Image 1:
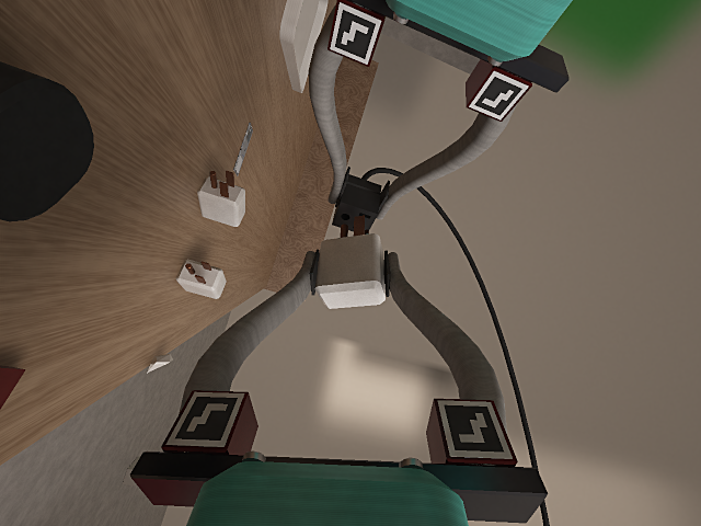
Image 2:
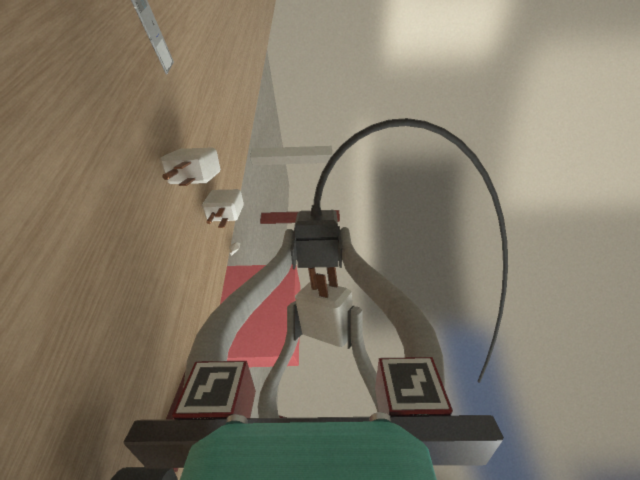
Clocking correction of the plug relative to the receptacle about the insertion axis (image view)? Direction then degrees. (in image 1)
CW 31.0 deg
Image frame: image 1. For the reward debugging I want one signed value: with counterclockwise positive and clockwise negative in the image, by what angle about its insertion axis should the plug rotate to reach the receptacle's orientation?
-31.0°
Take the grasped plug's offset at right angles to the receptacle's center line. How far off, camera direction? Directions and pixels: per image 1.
2 mm too close to the camera.
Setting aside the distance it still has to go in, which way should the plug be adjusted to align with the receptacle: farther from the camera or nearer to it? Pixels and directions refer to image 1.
Farther
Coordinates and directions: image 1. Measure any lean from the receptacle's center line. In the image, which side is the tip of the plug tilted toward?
Left
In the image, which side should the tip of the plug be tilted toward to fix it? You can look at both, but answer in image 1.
Right
